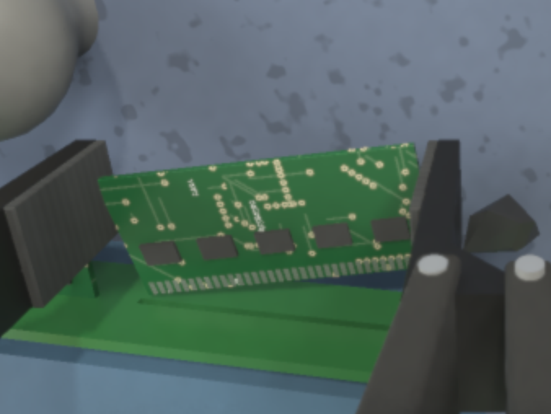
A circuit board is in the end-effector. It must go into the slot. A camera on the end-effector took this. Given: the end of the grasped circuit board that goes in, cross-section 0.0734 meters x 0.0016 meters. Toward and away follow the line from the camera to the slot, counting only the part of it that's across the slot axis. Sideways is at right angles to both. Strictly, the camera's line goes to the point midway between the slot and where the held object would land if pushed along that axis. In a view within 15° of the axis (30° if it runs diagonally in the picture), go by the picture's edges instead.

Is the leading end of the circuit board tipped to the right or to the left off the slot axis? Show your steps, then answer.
Leading end at x=293, y=279
30 mm back along its center line: x=258, y=178
If it were straight, that would be at x=279, y=170
The difference has a component of 21.3 px to the left
At about 4.64 px/mm, that's 21.3 / 4.64 = 4.6 mm
Its rear end leans asin(4.6 / 30) = 9° that way, so its leading end points to the right
Answer: Right
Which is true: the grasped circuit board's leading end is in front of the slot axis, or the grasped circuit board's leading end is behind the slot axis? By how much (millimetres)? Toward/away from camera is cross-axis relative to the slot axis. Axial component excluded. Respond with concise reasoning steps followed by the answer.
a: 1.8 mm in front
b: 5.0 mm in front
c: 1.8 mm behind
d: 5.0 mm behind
Leading end at x=293, y=279, slot at x=277, y=315
Gap along the axis ≈ 6.0 mm
Pushed straight in, it lands at x=296, y=299
Its miss has a component of 12.2 px away from the viewer
Scale that way ≈ 2.46 px/mm
Offset = 12.2 / 2.46 = 5.0 mm
Answer: d
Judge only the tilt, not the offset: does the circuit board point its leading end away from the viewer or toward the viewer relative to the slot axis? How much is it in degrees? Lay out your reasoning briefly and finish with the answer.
If it were straight, the circuit board would be seen about 56° from end-on
It's seen about 53° from end-on
Its rear end leans 56 - 53 = 3° toward the viewer, so its leading end points away from the viewer
Answer: Away, 3 degrees
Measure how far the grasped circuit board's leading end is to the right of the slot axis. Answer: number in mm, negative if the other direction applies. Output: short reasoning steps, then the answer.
Leading end at x=293, y=279, slot at x=277, y=315
Gap along the axis ≈ 6.0 mm
Pushed straight in, it lands at x=296, y=299
Its miss has a component of 21.2 px to the right
Scale that way ≈ 4.35 px/mm
Offset = 21.2 / 4.35 = 4.9 mm
Answer: 4.9
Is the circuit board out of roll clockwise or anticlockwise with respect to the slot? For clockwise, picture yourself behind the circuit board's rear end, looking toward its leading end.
Anticlockwise
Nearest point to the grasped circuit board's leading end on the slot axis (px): x=274, y=295
